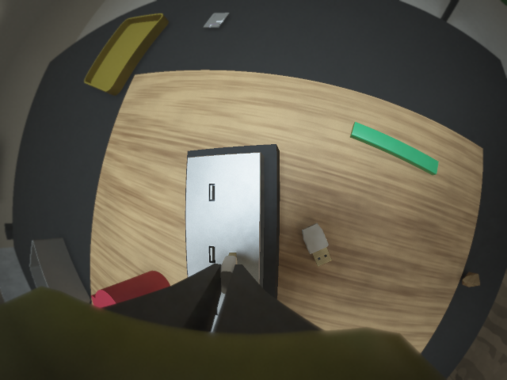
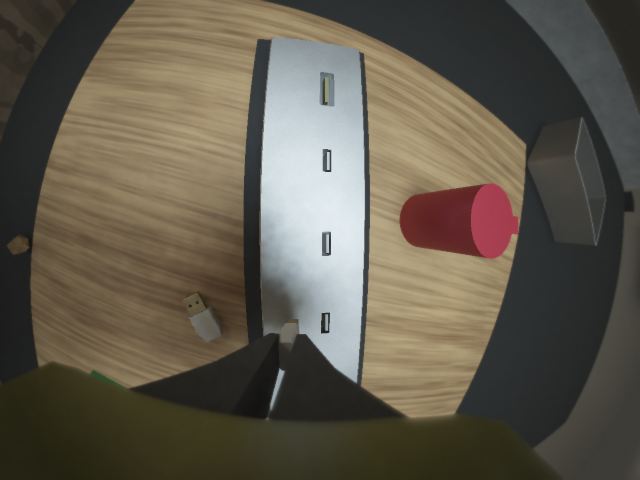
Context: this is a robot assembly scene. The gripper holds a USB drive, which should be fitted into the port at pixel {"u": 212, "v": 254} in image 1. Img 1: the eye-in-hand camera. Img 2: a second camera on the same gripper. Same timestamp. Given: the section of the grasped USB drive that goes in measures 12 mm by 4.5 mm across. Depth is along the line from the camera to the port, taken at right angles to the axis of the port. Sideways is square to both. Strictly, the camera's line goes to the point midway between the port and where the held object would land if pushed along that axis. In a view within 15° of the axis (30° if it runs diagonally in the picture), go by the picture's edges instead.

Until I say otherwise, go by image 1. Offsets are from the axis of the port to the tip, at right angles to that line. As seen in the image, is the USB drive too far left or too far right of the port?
Too far right
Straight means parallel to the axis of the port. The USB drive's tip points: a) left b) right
a
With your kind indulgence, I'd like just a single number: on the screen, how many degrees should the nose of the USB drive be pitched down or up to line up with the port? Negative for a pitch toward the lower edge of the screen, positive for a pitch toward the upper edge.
-3.7°
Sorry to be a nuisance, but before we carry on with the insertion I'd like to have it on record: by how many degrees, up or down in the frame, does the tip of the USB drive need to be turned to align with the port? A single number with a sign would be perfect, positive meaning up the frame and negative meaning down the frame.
-3.7°
